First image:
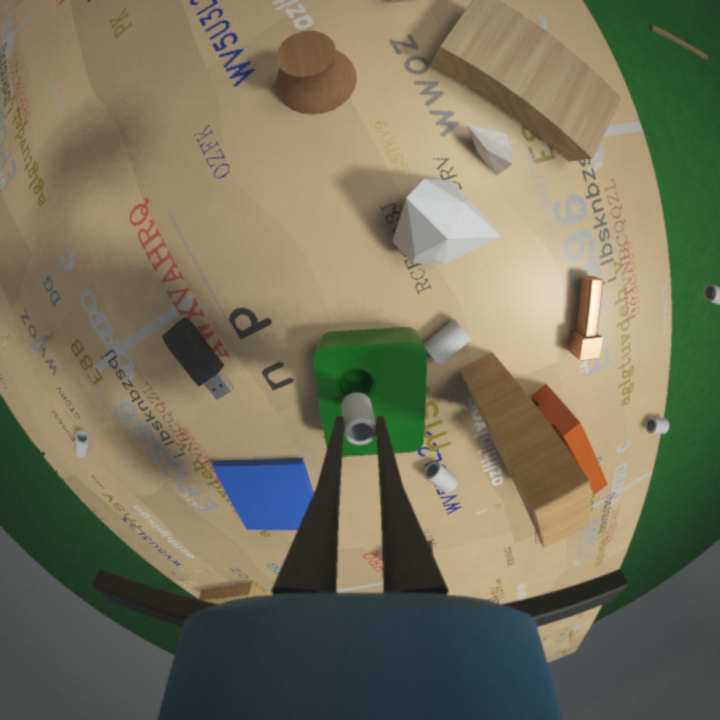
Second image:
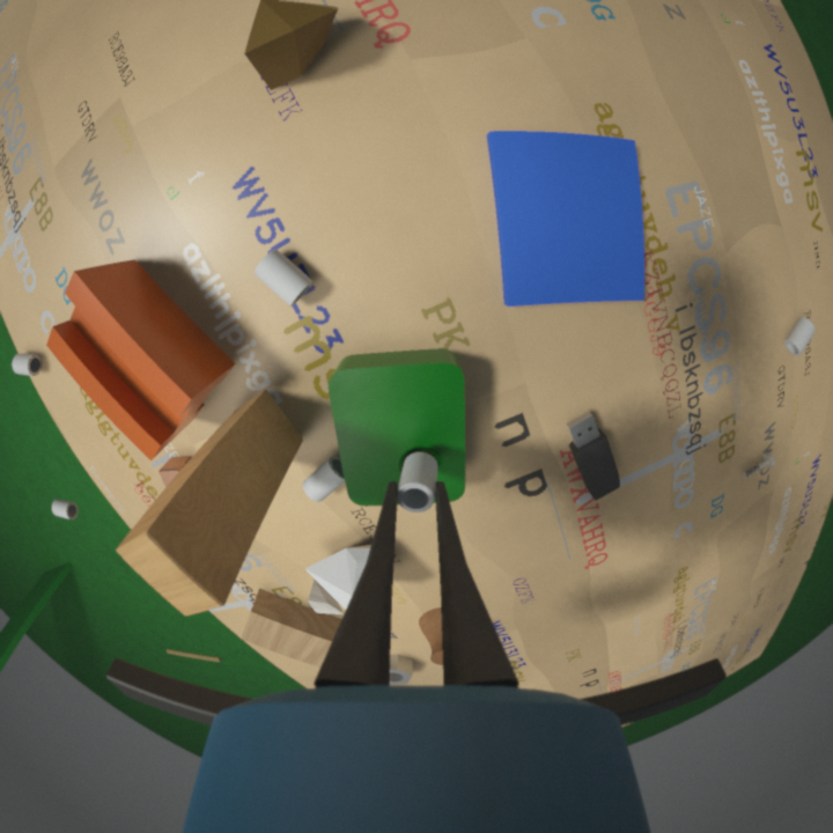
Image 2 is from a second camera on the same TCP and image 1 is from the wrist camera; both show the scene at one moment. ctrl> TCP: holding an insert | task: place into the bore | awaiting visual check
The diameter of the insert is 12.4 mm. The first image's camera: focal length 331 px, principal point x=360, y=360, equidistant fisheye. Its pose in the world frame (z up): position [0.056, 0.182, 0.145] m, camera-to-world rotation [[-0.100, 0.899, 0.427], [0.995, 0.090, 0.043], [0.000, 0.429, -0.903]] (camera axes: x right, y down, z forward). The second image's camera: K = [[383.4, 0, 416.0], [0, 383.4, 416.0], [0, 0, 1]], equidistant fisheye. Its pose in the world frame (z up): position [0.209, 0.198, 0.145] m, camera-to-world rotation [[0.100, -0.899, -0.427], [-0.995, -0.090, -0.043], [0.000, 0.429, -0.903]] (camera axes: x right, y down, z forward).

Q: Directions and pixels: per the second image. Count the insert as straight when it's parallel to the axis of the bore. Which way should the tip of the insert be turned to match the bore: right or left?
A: Left
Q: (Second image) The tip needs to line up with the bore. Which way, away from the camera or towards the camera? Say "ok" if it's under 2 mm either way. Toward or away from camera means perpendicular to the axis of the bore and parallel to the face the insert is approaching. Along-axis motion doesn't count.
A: away
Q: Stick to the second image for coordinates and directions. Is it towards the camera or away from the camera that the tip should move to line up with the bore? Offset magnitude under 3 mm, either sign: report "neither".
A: away
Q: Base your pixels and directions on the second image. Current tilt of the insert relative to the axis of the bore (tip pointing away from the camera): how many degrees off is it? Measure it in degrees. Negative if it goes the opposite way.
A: 0
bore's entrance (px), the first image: x=355, y=385
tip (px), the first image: x=356, y=405
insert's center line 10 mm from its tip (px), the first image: x=358, y=418
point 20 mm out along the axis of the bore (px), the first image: x=355, y=411
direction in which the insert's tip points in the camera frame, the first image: [-0.10, -0.42, 0.90]
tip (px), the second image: x=420, y=466
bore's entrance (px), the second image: x=421, y=465
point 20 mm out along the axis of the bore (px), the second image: x=421, y=496
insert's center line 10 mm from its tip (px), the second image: x=418, y=482
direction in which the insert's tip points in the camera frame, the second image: [0.10, -0.43, 0.89]
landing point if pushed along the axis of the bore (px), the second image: x=420, y=455
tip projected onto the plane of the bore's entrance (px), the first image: x=356, y=395
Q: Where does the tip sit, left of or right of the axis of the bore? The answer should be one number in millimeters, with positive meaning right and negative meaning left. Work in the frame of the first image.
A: 0.4
